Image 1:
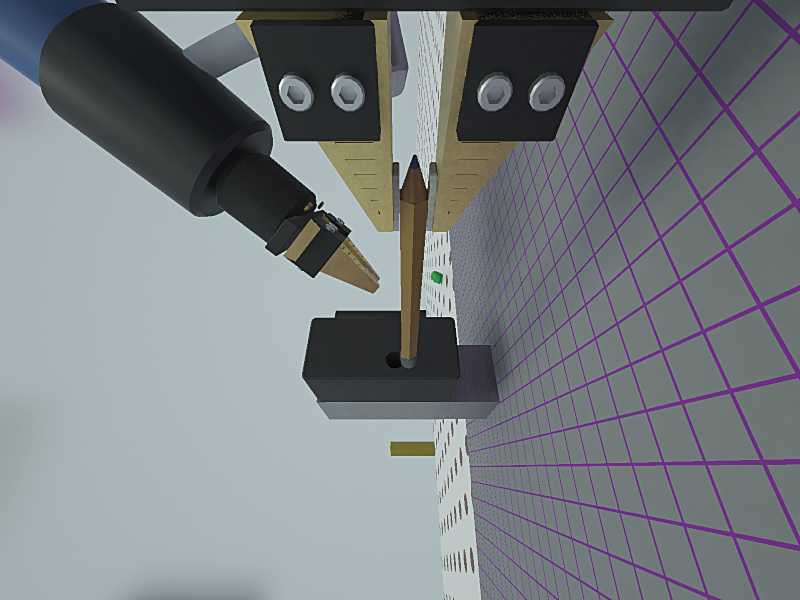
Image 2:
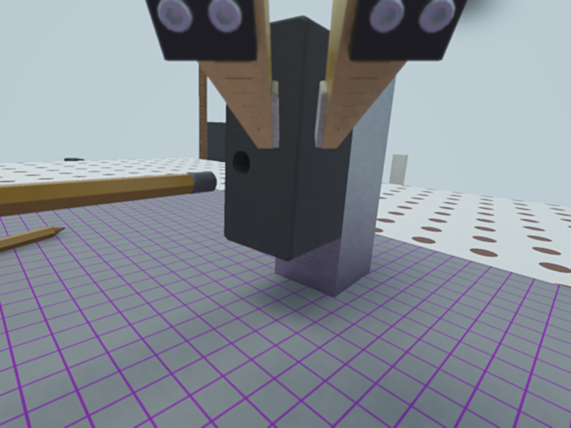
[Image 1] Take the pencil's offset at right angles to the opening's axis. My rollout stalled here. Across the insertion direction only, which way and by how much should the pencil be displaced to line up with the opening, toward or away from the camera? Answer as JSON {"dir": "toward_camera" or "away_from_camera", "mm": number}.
{"dir": "away_from_camera", "mm": 5.5}
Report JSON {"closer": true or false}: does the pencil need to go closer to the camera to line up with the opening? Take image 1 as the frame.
{"closer": false}
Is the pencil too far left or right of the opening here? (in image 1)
right
